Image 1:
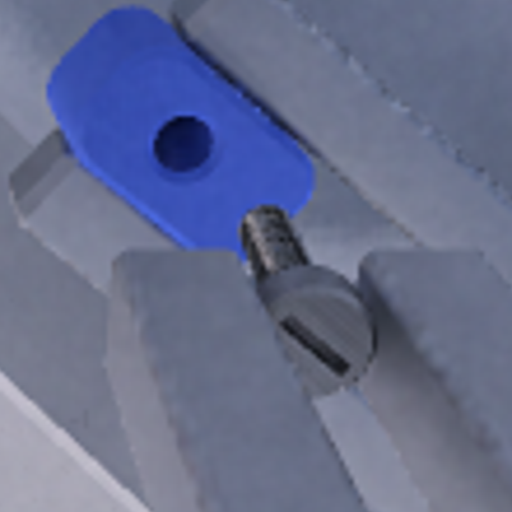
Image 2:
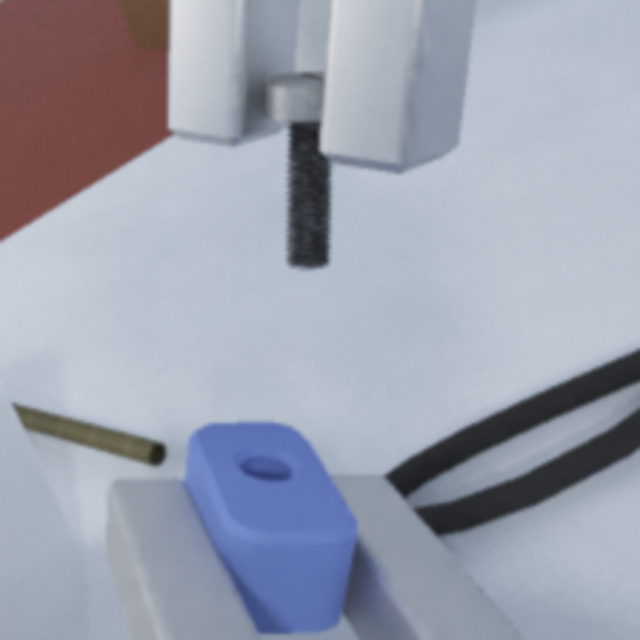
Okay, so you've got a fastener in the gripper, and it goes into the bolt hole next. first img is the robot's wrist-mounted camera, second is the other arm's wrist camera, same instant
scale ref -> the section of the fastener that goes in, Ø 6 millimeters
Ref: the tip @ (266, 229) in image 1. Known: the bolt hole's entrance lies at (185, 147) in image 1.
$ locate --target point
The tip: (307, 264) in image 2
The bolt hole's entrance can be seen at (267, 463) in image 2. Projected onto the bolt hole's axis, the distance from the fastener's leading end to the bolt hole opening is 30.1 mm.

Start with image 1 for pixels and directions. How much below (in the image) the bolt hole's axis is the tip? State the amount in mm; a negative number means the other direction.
-3.5
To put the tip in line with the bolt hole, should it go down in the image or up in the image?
Down
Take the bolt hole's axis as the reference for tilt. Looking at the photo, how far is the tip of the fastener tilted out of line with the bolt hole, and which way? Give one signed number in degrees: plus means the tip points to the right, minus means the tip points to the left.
8°
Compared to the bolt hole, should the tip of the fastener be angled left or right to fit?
Left.
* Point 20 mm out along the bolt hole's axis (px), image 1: (234, 218)
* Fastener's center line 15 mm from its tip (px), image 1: (294, 295)
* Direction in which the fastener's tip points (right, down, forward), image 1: [0.04, -0.30, 0.95]
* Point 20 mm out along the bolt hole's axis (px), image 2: (283, 338)
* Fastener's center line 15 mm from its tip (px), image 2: (309, 153)
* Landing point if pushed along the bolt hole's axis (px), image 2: (281, 454)
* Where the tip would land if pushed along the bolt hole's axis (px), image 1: (188, 120)
